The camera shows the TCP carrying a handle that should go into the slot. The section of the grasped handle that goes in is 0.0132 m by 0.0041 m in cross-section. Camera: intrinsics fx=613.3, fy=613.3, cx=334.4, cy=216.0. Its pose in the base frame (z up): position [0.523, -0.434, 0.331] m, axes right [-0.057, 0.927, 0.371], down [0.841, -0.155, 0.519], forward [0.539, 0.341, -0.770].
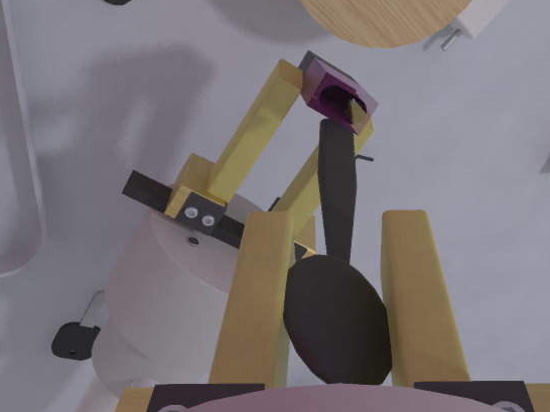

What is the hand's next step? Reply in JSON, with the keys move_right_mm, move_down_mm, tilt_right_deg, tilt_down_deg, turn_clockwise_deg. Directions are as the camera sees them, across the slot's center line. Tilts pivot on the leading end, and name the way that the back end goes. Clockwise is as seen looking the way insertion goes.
{"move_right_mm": 3.3, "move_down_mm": -6.2, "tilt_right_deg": 9, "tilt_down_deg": -8, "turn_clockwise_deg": 4}

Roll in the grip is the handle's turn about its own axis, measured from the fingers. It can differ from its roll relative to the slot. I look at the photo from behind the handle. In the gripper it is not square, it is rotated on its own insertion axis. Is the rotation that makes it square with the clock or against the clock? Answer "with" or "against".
against

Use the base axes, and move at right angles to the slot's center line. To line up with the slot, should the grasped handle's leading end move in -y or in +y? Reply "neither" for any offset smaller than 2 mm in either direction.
+y

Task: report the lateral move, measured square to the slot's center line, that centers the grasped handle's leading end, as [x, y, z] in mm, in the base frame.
[-6.2, 3.3, -0.3]

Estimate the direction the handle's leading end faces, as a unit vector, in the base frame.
[0.03, 0.37, -0.93]

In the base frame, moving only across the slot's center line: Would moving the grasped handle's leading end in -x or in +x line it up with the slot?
-x

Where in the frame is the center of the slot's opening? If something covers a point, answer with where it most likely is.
(343, 104)

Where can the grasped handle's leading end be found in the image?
(336, 125)

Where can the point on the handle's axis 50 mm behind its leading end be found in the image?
(337, 190)

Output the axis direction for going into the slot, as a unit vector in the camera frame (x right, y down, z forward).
[-0.16, -0.39, 0.91]

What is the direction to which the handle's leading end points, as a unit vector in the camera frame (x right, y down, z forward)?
[0.00, -0.51, 0.86]

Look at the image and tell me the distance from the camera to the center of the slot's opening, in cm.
23.1 cm

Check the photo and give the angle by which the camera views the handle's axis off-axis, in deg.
22°

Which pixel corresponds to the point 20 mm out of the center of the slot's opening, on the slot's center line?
(353, 117)

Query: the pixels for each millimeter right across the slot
2.7

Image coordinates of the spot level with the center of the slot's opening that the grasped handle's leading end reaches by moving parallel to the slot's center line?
(334, 121)
